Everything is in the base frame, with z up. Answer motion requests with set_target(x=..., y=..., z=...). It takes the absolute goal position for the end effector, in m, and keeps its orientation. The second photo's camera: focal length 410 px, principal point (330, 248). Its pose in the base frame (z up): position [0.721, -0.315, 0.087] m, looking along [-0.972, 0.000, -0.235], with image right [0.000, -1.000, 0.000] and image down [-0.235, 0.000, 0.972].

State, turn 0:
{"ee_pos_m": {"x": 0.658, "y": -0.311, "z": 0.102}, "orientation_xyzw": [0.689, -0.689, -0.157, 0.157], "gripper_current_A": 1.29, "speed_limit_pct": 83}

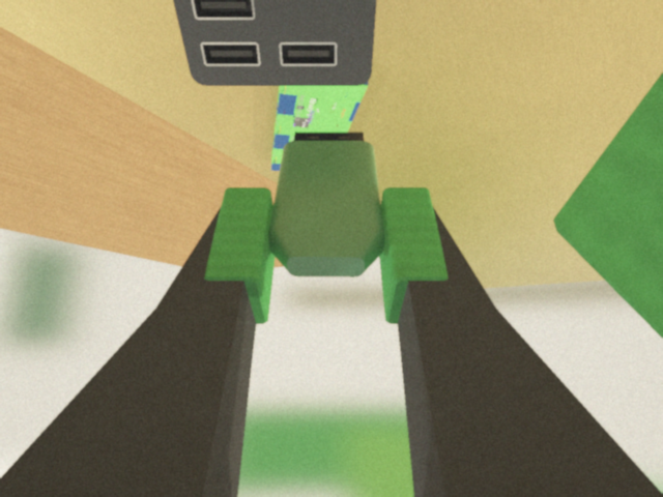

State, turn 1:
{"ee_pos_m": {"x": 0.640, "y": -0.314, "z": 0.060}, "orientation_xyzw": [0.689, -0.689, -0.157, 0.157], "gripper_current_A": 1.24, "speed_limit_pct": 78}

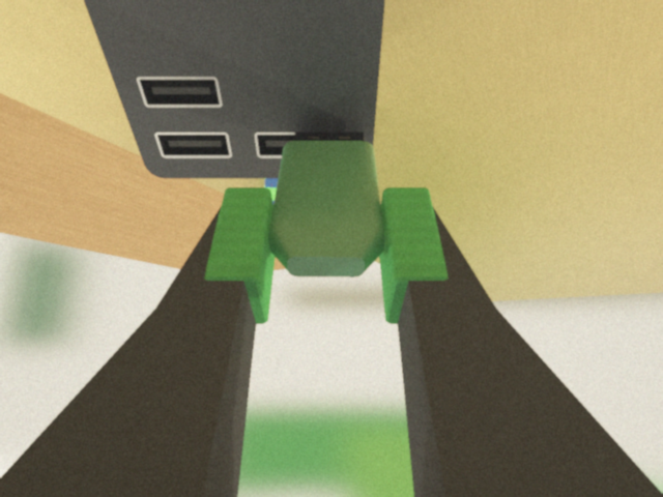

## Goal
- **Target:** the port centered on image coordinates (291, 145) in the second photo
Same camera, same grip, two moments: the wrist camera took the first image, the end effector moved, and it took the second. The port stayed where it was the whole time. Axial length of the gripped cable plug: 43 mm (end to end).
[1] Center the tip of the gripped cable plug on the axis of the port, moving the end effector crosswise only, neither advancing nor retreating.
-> set_target(x=0.638, y=-0.304, z=0.061)
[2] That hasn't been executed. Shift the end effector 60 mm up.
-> set_target(x=0.640, y=-0.314, z=0.120)
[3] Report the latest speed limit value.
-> 78%
